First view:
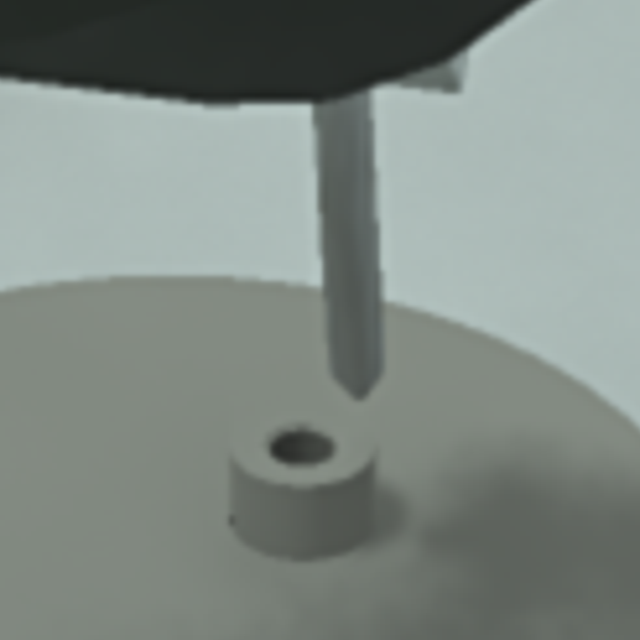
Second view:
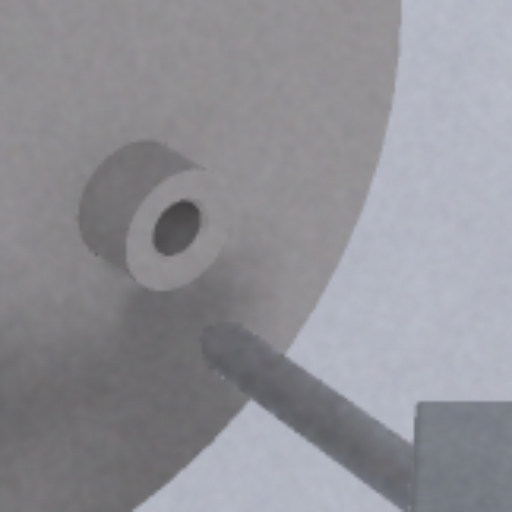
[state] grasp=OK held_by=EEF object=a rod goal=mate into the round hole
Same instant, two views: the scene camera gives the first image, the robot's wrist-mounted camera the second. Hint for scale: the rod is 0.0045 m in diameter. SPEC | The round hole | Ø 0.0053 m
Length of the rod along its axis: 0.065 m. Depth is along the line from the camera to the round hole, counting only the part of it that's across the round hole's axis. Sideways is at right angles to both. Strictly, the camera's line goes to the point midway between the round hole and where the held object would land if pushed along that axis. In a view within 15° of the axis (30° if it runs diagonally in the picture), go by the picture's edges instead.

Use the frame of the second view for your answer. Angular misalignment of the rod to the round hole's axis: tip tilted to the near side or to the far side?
far side
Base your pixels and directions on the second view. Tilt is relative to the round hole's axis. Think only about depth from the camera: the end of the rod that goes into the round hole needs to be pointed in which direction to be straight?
Toward the camera
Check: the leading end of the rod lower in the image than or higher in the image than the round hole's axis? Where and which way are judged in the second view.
lower
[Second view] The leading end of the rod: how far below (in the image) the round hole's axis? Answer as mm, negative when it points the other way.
+6
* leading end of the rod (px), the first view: (358, 395)
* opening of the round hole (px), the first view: (302, 444)
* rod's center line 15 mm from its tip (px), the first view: (349, 236)
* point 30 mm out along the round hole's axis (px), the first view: (300, 120)
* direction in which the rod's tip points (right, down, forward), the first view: [0.11, 0.83, 0.55]
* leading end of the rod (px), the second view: (207, 333)
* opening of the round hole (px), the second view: (180, 230)
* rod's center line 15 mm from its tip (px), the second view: (312, 409)
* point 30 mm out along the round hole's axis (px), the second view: (409, 375)
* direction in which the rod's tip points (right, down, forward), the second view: [-0.68, -0.31, 0.67]
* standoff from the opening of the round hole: 8 mm
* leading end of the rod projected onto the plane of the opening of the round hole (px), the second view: (153, 296)
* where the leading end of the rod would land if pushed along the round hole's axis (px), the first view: (358, 477)
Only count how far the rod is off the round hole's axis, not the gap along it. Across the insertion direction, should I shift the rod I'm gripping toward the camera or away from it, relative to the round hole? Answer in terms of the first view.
I should shift it away from the camera.
